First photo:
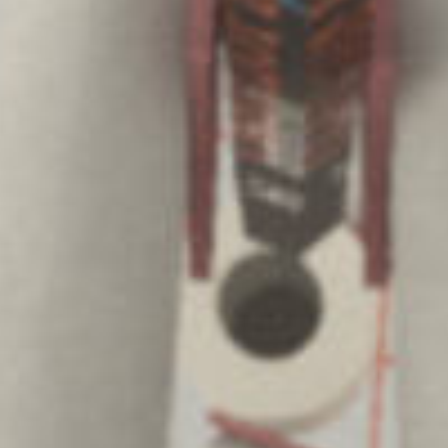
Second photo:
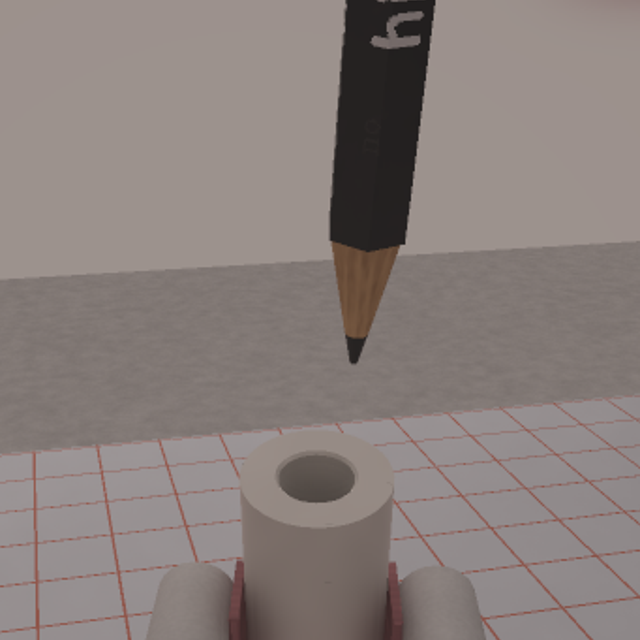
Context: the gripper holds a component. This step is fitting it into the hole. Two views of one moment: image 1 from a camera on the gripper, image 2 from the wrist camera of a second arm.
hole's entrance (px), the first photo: [270, 304]
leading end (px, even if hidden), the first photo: [287, 238]
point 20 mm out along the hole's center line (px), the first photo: [264, 281]
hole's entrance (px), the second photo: [316, 475]
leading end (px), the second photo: [353, 362]
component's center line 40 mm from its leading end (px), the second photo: [386, 30]
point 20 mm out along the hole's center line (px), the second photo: [317, 351]
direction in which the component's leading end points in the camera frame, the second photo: [-0.03, 0.80, 0.60]
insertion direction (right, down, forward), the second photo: [0.02, 0.81, 0.59]
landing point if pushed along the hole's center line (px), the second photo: [349, 478]
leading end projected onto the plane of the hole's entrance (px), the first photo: [291, 262]

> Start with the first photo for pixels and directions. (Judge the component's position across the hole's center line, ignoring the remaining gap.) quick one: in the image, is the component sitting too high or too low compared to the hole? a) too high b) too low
a

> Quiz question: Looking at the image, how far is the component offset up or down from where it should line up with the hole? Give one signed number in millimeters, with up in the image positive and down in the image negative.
+4.0 mm

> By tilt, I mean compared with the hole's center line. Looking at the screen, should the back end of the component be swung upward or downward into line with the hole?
downward
